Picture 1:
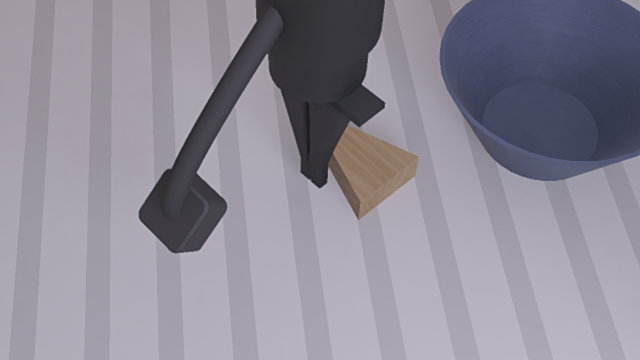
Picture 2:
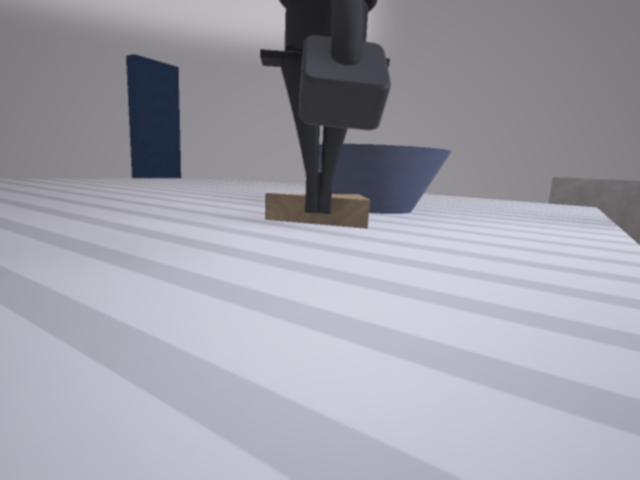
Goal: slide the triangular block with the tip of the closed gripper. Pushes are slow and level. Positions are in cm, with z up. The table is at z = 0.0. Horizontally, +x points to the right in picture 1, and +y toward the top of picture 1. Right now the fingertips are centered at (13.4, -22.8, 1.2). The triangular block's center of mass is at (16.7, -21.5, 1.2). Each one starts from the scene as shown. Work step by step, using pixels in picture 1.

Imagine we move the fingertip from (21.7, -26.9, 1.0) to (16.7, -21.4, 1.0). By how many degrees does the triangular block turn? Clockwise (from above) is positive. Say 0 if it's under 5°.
Center of mass: (360, 163)
Path: (435, 230) to (359, 163)
Looking along the push, its line passes 0.1 cm right of the center of mass.
That leaves almost no lever to turn it.
Answer: 0

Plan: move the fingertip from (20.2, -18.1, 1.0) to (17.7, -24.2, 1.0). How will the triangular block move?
Center of mass: (360, 163)
Path: (406, 127) to (375, 195)
Looking along the push, its line passes 1.9 cm left of the center of mass.
Pushing on the left turns it clockwise.
Answer: It slides, and turns clockwise by about 50° (seen from above).
